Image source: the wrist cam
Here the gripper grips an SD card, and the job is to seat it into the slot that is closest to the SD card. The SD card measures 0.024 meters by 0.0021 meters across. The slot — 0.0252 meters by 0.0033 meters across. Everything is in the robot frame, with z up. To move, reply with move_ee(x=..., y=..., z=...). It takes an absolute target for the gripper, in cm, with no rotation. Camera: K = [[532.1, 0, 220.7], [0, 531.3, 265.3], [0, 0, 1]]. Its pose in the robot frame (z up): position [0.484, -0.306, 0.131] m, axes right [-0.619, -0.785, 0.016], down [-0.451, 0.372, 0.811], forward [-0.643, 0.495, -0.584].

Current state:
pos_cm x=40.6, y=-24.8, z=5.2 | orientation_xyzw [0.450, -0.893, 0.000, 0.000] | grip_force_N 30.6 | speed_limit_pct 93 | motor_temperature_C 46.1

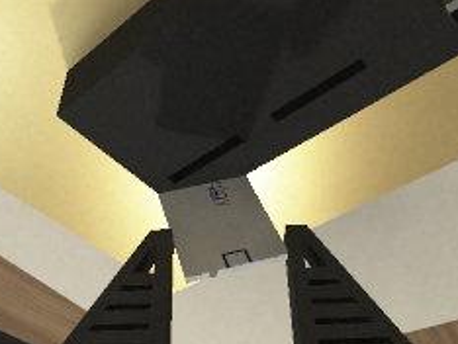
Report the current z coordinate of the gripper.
5.2 cm
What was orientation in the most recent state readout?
[0.450, -0.893, 0.000, 0.000]
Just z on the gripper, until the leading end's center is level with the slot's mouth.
move_ee(x=40.6, y=-24.8, z=4.2)
